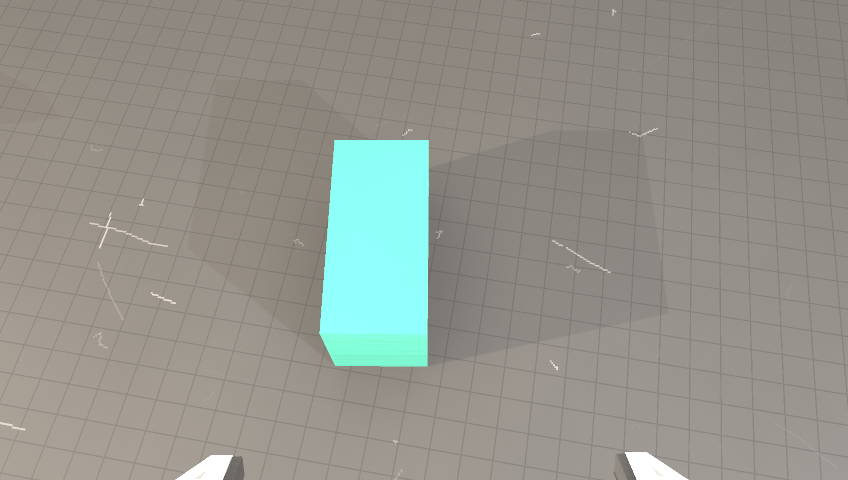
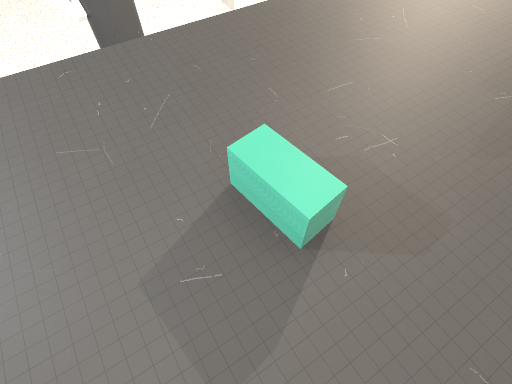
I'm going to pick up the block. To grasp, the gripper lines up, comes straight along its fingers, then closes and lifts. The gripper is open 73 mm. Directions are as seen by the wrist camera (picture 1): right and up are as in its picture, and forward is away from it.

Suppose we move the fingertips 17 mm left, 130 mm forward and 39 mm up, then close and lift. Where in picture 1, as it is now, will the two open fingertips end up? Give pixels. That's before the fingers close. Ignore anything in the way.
[289, 254] and [477, 252]

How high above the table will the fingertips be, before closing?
21 mm

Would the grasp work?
Yes

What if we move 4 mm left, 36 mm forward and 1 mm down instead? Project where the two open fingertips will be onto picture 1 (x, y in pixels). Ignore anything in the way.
[267, 419] and [558, 417]

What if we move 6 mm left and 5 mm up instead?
[214, 438] and [584, 436]

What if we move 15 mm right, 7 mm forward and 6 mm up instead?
[325, 426] and [678, 424]

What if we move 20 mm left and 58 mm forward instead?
[225, 397] and [484, 395]

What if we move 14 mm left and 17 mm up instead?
[173, 379] and [543, 377]

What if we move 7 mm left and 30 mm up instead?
[207, 312] and [577, 310]
